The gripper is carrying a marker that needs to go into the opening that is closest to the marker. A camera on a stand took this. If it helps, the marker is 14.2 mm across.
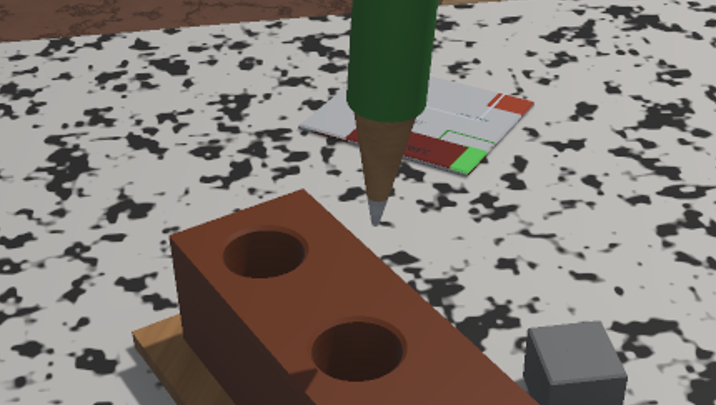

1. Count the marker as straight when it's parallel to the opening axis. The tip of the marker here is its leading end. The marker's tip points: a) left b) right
a

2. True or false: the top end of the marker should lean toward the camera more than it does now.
False

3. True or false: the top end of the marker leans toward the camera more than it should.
True

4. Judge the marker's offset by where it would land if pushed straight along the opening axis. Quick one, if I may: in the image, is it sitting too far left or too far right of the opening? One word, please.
right

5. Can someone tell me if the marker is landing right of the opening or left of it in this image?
It's landing right of it.

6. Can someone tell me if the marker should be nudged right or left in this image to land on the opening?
It should be nudged left.
